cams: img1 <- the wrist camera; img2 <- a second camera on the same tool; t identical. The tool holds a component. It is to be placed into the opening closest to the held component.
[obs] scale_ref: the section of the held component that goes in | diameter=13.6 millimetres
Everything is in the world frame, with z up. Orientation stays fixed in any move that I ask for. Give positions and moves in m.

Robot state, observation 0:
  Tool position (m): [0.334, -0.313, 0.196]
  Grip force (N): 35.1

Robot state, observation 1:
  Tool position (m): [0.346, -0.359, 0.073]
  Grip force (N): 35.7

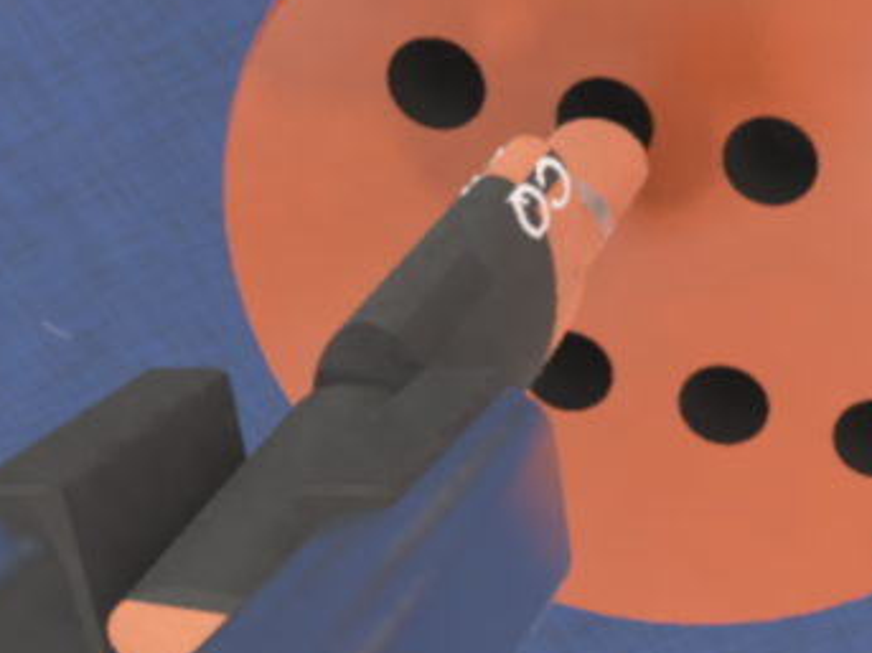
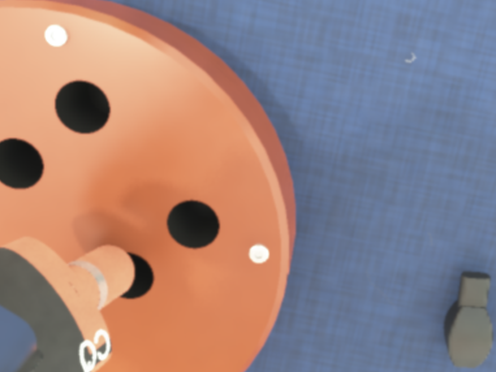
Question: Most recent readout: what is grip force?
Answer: 35.7 N
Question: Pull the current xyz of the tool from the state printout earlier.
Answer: [0.346, -0.359, 0.073]
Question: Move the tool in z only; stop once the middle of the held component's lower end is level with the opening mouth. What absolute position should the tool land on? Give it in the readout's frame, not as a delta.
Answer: [0.346, -0.359, 0.071]
